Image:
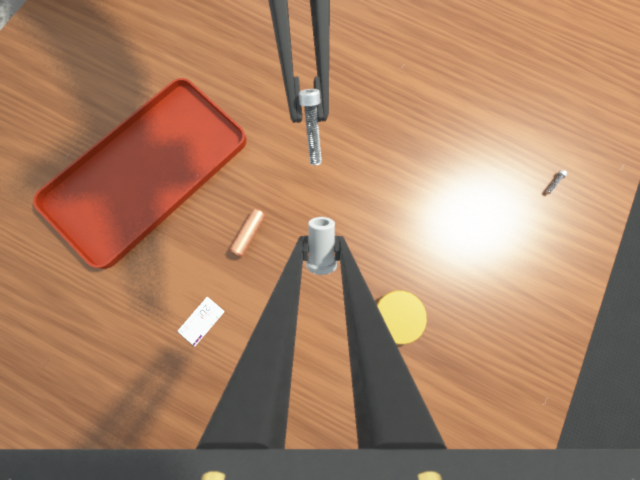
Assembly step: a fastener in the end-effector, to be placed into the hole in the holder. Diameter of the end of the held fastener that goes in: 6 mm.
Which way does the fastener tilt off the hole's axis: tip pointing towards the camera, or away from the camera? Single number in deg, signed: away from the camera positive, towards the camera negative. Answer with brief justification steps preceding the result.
If it were straight, the fastener would be seen about 73° from end-on
It's seen about 66° from end-on
Its tail end leans 73 - 66 = 7° towards the camera, so its tip points away from the camera
Answer: 7
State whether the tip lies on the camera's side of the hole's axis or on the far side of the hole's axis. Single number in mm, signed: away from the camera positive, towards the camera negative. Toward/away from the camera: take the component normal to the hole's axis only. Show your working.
Tip at (315, 162), hole at (321, 222)
Gap along the axis ≈ 22.3 mm
Pushed straight in, it lands at (316, 204)
Its miss has a component of 17.7 px away from the camera
Scale that way ≈ 0.86 px/mm
Offset = 17.7 / 0.86 = 20.6 mm
Answer: 20.6
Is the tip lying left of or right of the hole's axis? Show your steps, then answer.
Tip at (315, 162), hole at (321, 222)
Gap along the axis ≈ 22.3 mm
Pushed straight in, it lands at (316, 204)
Its miss has a component of 5.3 px left
Scale that way ≈ 2.01 px/mm
Offset = 5.3 / 2.01 = 2.6 mm
Answer: Left
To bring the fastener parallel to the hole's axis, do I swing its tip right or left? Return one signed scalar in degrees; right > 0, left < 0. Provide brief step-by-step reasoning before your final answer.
Tip at (315, 162)
30 mm back along its center line: (309, 99)
If it were straight, that would be at (315, 97)
The difference has a component of 5.4 px left
At about 2.25 px/mm, that's 5.4 / 2.25 = 2.4 mm
Its tail end leans asin(2.4 / 30) = 5° that way, so its tip points right
Answer: -5
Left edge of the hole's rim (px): (313, 222)
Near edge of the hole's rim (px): (321, 226)
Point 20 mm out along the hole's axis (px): (321, 182)
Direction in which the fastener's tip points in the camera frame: [0.08, 0.80, 0.59]
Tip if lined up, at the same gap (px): (321, 176)
